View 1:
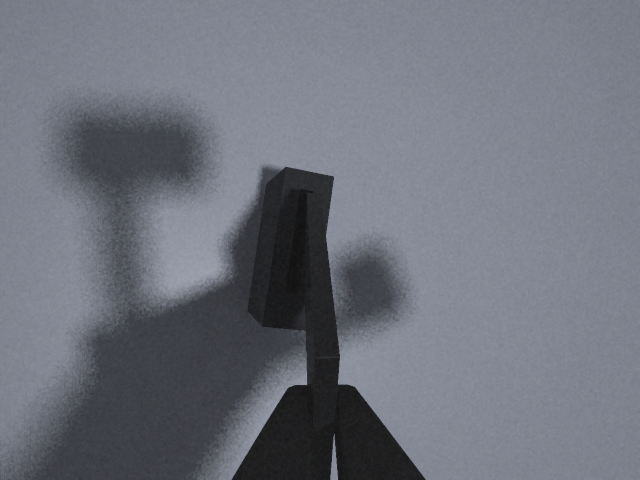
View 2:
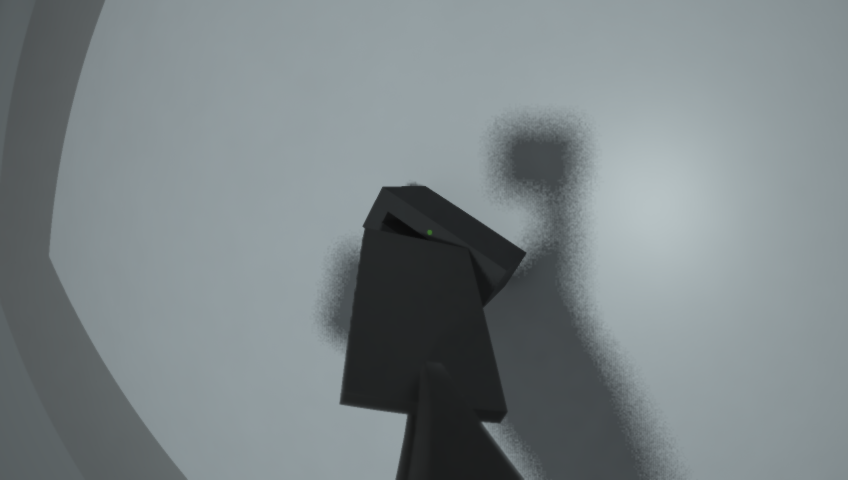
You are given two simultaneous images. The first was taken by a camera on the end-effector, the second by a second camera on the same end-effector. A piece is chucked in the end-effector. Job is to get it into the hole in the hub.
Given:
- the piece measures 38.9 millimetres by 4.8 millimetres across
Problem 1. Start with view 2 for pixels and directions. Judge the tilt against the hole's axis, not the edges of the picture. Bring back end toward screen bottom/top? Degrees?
Toward screen top, 30°

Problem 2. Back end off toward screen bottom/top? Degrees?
Toward screen bottom, 30°

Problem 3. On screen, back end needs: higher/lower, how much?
Higher, 30°

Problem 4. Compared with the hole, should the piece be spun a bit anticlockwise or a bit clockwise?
clockwise

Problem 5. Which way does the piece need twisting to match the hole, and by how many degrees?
Clockwise, 12°

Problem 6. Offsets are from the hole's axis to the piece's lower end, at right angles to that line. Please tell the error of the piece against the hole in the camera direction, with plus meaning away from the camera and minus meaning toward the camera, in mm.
-1.9 mm

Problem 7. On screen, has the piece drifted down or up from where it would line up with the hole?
Up

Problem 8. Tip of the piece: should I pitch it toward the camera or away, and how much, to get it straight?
Toward, 17°

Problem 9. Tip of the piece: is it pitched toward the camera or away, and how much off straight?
Away, 17°
